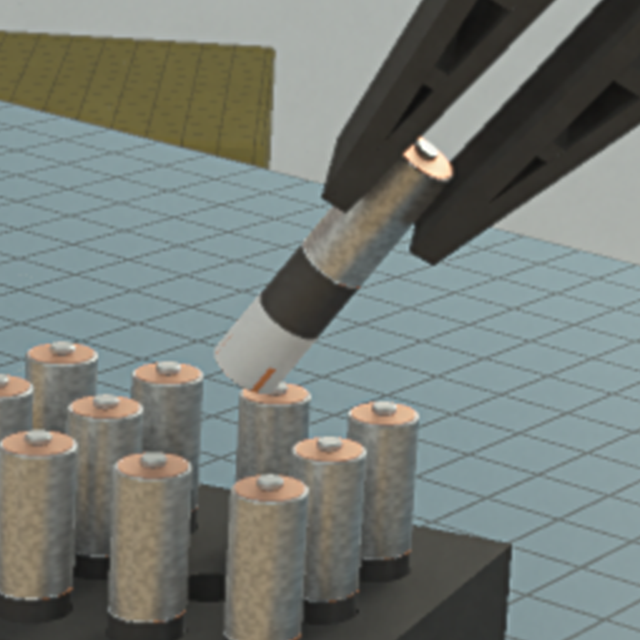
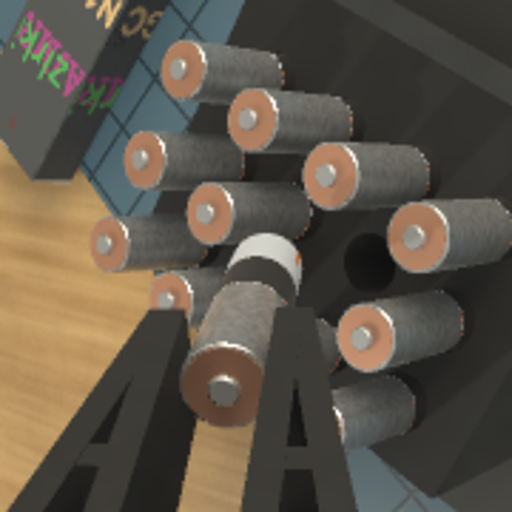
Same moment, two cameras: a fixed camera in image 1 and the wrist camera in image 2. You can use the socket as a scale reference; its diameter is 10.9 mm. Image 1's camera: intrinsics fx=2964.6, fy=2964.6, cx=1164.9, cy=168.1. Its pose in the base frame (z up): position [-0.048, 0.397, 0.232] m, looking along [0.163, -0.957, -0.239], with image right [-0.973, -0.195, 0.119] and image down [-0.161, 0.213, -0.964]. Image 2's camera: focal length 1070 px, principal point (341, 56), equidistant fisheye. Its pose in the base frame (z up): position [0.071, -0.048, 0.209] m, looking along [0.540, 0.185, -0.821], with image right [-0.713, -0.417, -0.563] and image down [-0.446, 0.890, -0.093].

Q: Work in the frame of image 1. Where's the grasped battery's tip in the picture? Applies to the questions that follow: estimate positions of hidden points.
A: (243, 370)
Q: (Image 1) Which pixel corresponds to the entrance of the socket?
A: (209, 587)
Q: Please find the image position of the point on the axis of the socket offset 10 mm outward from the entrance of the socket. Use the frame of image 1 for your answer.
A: (212, 524)
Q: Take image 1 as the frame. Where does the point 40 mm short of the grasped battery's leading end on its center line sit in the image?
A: (406, 174)
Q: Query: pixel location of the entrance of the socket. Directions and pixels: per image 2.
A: (369, 263)
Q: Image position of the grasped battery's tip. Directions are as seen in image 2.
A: (267, 266)
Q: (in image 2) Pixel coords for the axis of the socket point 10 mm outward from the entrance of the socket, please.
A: (337, 267)
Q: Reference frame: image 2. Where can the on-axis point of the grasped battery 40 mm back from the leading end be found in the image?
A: (230, 373)
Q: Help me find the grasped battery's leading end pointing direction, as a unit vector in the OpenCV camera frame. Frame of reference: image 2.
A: [0.04, -0.12, 0.99]
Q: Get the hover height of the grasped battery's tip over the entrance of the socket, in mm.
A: 33 mm
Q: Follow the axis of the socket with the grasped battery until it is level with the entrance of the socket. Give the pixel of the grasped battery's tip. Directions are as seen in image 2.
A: (386, 253)
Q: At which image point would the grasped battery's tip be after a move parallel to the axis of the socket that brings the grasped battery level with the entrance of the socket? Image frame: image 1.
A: (233, 582)
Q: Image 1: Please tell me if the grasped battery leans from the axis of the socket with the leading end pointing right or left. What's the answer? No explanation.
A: Left
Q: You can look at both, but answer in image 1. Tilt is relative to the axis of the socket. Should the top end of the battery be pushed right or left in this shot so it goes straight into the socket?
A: Left.
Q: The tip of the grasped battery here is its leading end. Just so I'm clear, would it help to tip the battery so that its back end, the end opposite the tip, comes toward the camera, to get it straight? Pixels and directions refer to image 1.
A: No
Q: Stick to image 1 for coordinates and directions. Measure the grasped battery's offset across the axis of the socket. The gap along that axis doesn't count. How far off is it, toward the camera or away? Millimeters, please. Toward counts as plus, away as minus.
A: -2 mm
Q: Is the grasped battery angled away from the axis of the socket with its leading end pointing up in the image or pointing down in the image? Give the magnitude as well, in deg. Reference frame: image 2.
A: Up, 17°
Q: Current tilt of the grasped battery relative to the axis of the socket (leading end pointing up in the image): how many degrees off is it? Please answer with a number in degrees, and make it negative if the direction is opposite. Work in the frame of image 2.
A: 17
